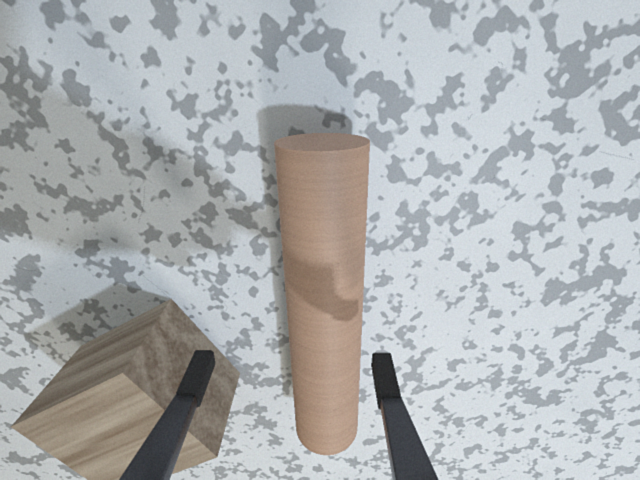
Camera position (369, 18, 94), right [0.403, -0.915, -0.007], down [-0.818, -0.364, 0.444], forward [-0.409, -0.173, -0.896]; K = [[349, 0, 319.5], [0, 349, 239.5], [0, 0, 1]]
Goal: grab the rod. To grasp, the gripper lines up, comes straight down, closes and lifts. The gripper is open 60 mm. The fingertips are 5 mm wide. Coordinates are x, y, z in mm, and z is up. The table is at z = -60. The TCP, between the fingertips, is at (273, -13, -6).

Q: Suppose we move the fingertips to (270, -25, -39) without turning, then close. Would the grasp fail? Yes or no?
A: No

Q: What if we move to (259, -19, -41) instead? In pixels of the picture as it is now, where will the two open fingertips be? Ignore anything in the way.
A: (239, 326) and (360, 327)
